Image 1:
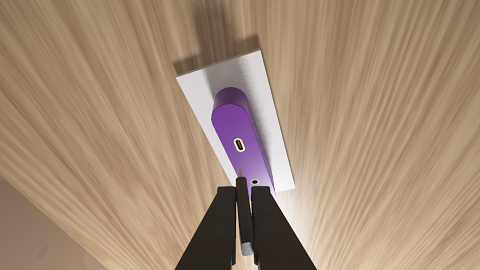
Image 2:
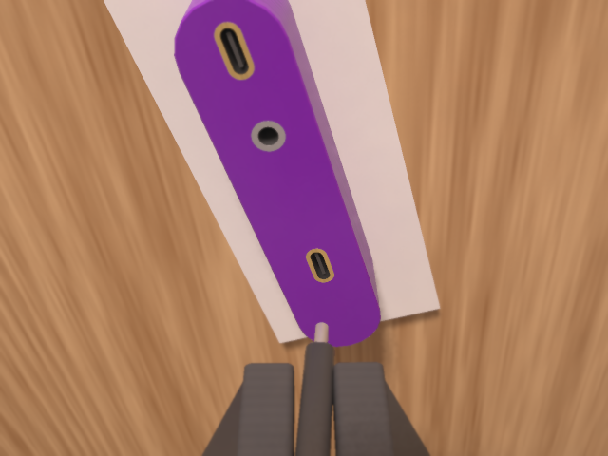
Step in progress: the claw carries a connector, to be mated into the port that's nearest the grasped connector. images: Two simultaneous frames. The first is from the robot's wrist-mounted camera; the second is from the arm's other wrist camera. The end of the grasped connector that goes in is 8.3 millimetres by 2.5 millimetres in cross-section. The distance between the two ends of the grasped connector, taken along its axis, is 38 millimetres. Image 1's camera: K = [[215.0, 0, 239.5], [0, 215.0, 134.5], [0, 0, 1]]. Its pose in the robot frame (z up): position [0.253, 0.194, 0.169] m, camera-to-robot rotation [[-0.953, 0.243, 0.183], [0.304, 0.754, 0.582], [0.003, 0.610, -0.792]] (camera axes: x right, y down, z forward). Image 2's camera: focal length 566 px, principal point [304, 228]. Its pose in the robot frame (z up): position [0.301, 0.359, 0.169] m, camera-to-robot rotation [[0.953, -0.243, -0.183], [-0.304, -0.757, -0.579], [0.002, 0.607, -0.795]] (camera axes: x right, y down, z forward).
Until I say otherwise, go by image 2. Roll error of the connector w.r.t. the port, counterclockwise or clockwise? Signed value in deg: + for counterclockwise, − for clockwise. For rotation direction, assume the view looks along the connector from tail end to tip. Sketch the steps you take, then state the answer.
Across its tip, its midline runs from [315, 335] to [328, 336]
Matched to the port, that would run from [315, 337] to [327, 335]
So it's rolled about 17° clockwise
Answer: -17

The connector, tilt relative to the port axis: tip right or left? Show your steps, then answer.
Tip at [321, 336]
20 mm back along its center line: [315, 422]
If it were straight, that would be at [325, 423]
The difference has a component of 9.1 px left
At about 5.78 px/mm, that's 9.1 / 5.78 = 1.6 mm
Its tail end leans asin(1.6 / 20) = 5° that way, so its tip points right
Answer: Right

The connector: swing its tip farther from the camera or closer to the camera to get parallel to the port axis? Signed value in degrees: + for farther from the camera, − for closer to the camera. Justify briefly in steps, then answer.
If it were straight, the connector would be seen about 48° from end-on
It's seen about 48° from end-on
Its tail end leans 48 - 48 = 0°
Answer: 0

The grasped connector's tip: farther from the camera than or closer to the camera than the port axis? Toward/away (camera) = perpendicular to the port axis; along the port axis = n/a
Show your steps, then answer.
Image 2: tip at [321, 336], port at [320, 265]
Image 1: tip at [239, 174], port at [239, 145]
Let g be the gap along the axis, d the offset away from image 2's camera, and s the offset to the right in image 2
s ≈ -0.2 mm
In image 2 it looks 14.1 mm out along the axis: 0.66 g + 0.75 d = 14.1
In image 1 it looks 15.3 mm out along the axis: 0.65 g - 0.76 d + 0.03 s = 15.3
Solving: g = 22.4 mm, d = -0.9 mm
Answer: Closer
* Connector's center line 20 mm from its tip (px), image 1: [243, 207]
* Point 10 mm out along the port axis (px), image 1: [239, 156]
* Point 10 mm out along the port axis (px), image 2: [321, 295]
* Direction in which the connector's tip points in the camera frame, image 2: [0.08, -0.60, 0.80]
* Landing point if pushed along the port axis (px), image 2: [319, 262]
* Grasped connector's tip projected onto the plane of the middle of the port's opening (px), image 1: [239, 146]

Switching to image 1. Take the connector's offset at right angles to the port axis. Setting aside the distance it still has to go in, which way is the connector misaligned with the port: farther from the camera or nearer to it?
Farther

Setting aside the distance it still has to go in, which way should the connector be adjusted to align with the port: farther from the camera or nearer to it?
Nearer
